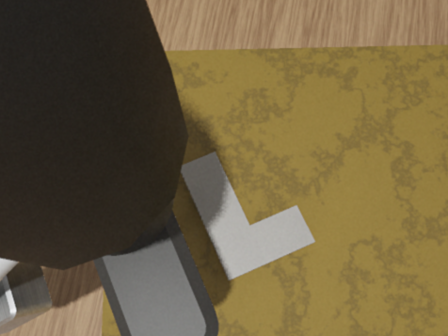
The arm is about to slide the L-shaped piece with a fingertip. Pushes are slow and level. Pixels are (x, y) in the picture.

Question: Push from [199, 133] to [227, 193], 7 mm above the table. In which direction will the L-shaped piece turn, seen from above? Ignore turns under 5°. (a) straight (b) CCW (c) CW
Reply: a
